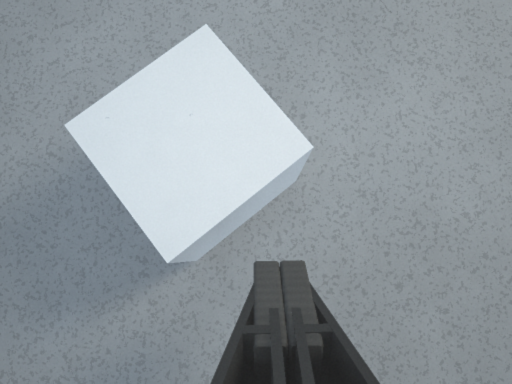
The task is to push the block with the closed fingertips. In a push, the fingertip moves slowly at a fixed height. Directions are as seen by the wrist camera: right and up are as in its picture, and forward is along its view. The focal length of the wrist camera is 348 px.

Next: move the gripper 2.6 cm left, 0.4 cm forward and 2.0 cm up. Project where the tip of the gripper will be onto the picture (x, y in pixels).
(188, 214)

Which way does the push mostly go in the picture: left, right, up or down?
left

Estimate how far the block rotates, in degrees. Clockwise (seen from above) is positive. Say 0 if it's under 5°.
22
